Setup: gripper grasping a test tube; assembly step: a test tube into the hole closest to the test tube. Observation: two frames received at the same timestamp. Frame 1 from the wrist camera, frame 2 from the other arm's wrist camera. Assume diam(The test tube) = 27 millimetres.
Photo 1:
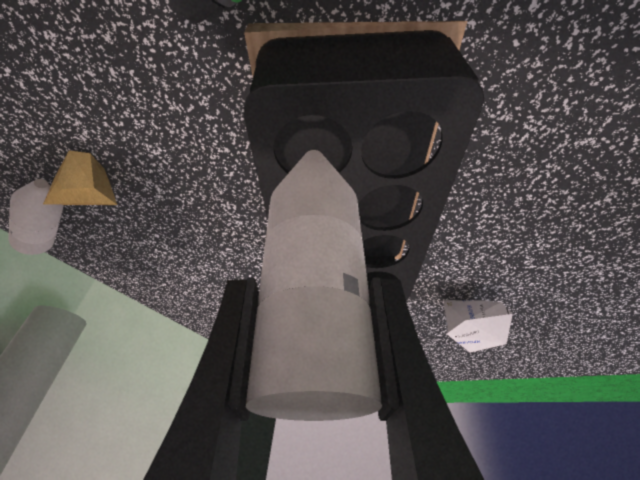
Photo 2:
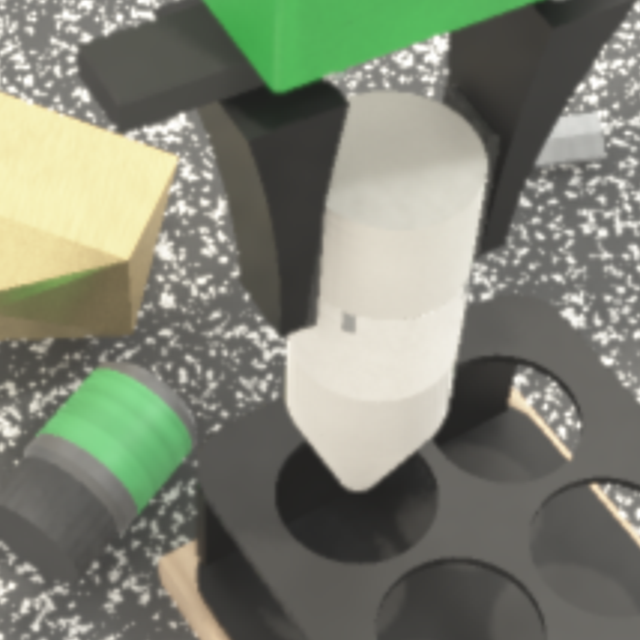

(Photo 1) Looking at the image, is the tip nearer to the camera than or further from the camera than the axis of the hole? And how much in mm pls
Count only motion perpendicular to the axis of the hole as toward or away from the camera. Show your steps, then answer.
Photo 1: tip at (313, 157), hole at (312, 151)
Photo 2: tip at (357, 474), hole at (357, 493)
Let g be the gap along the axis, d the offset away from photo 1's camera, and s the offset to the right in photo 1
s ≈ 0.3 mm
In photo 1 it looks 2.2 mm out along the axis: 0.59 g + 0.81 d = 2.2
In photo 2 it looks 3.4 mm out along the axis: 0.55 g - 0.68 d + 0.48 s = 3.4
Solving: g = 4.9 mm, d = -0.8 mm
Final answer: 0.8 mm nearer
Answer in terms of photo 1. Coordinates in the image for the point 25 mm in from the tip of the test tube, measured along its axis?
(313, 208)
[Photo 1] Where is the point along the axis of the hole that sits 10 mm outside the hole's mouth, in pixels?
(312, 168)
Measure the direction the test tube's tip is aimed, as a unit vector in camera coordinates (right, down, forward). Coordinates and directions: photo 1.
[0.00, -0.78, 0.63]
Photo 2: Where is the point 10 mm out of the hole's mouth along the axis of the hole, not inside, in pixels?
(360, 461)
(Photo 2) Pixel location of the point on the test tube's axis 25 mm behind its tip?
(367, 389)
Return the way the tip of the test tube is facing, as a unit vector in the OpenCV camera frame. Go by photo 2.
[-0.12, 0.61, 0.78]
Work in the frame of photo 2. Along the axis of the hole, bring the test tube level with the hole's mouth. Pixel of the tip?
(356, 489)
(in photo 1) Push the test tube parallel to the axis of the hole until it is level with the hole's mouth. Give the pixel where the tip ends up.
(313, 149)
